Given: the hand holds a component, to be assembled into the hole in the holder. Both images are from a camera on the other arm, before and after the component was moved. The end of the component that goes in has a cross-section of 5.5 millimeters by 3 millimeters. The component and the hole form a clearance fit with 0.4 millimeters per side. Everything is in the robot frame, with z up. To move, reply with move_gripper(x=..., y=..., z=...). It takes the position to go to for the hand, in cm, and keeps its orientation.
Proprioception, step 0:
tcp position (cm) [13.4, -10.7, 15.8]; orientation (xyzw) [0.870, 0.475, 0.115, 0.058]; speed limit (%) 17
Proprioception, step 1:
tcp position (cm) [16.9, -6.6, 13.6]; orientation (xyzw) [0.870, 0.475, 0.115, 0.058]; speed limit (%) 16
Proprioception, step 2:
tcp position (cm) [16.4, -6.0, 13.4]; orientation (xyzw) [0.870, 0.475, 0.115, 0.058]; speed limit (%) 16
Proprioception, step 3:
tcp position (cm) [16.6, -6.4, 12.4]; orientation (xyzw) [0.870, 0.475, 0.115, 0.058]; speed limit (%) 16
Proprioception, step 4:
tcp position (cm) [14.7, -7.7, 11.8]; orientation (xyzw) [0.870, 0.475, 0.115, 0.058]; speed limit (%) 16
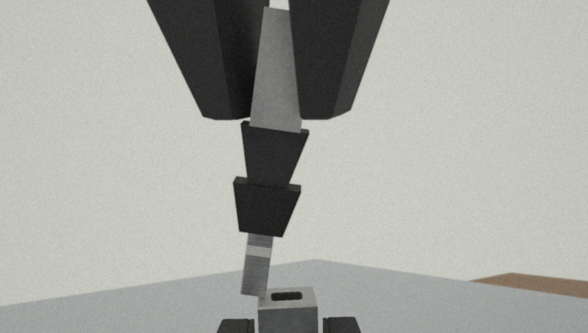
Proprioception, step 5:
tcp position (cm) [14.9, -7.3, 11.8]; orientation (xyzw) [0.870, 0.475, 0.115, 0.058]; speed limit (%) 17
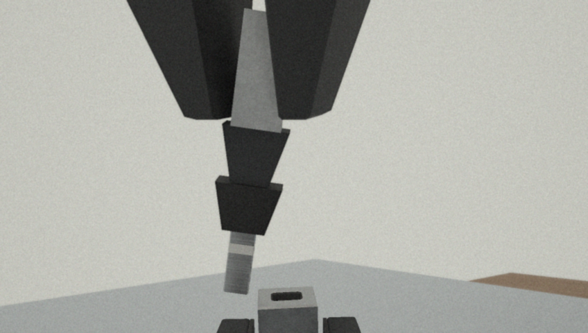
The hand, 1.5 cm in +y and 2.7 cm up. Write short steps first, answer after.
Now at [14.9, -7.3, 11.8]
Move by [0.0, 1.5, 2.7]
x: 14.9 + 0.0 = 14.9
y: -7.3 + 1.5 = -5.8
z: 11.8 + 2.7 = 14.5
Answer: move_gripper(x=14.9, y=-5.8, z=14.5)
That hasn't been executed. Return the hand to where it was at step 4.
move_gripper(x=14.7, y=-7.7, z=11.8)
